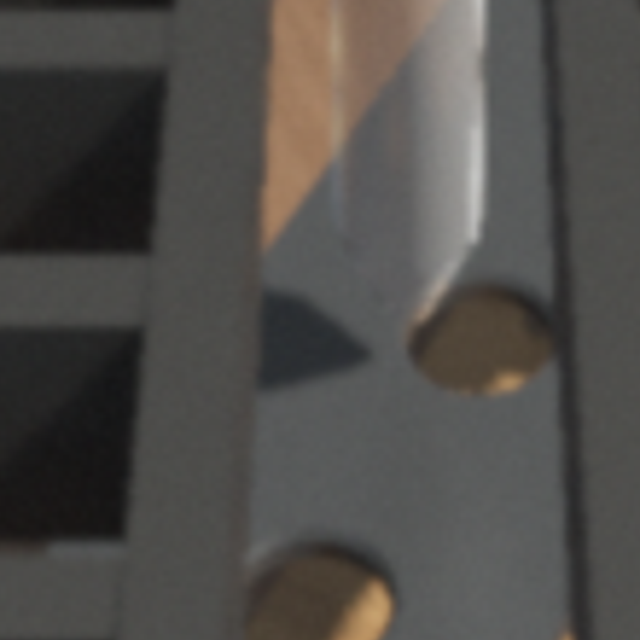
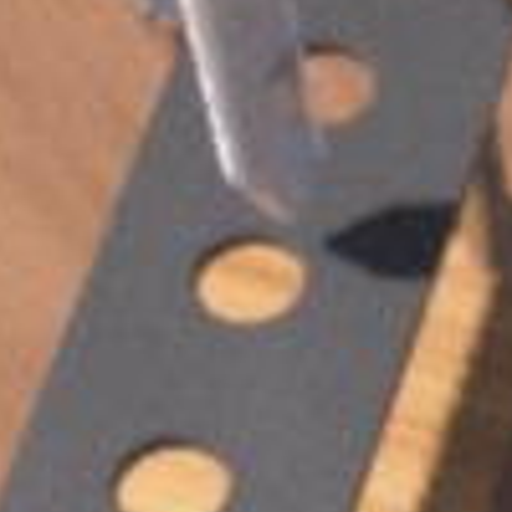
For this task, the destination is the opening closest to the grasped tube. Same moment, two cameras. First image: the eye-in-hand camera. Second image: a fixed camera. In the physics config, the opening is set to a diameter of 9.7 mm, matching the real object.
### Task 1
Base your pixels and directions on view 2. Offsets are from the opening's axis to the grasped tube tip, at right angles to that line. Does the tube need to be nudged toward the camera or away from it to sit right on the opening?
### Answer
Toward it
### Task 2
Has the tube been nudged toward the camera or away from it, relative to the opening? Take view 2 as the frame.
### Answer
Away from it
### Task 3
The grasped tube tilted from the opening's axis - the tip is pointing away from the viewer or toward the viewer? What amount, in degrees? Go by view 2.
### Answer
0°
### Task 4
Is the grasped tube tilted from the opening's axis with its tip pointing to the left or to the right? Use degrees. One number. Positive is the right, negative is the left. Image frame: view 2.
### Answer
3
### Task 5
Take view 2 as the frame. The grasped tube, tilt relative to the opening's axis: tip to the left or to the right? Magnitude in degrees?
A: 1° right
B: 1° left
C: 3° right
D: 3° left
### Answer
C
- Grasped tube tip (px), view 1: [407, 312]
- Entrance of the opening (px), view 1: [478, 331]
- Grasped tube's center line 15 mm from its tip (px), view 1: [407, 140]
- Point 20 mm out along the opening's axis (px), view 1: [466, 106]
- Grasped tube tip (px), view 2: [287, 211]
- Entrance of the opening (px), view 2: [249, 274]
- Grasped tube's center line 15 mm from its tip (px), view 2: [262, 106]
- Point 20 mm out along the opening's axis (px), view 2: [224, 133]
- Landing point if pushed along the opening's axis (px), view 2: [292, 243]
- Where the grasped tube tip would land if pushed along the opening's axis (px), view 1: [410, 362]
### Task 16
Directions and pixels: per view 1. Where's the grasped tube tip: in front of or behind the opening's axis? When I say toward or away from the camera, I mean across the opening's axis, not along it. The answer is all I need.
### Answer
In front
